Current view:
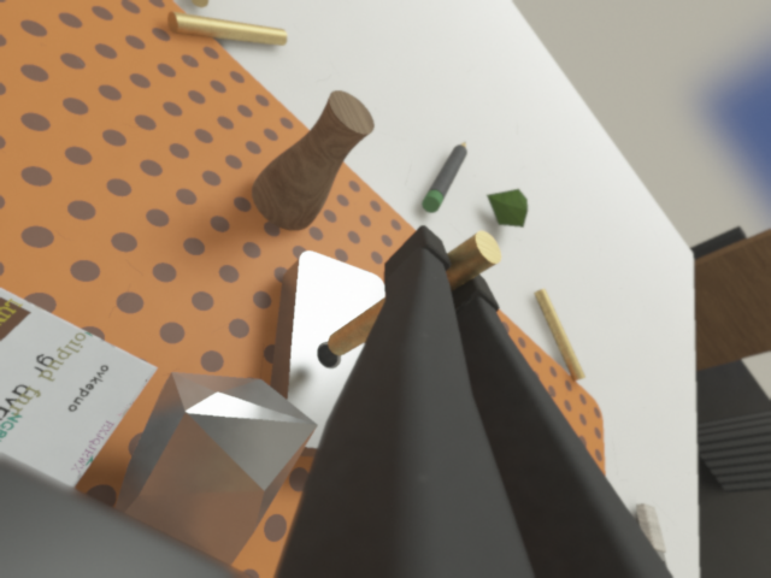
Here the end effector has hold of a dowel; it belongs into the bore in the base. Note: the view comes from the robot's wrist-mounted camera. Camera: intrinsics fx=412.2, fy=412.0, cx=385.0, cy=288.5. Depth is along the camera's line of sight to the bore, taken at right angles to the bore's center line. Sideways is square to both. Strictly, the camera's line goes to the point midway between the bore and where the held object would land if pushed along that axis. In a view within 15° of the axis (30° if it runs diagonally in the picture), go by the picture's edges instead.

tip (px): (338, 343)
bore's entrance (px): (329, 354)
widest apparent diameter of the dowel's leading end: 25 px
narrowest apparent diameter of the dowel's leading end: 20 px
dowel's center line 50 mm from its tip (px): (427, 286)
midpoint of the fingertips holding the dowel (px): (435, 272)
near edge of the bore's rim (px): (320, 360)
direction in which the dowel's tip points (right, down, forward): [-0.60, 0.43, 0.68]
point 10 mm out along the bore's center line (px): (342, 346)
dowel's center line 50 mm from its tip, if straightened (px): (427, 286)
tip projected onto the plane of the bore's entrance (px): (320, 355)
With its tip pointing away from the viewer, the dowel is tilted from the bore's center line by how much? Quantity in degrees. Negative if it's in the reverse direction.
0
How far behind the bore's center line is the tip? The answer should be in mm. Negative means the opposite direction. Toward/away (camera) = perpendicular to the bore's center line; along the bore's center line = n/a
-3.7
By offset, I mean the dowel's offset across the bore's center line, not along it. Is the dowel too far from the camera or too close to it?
Too close to the camera, by 3.7 mm.
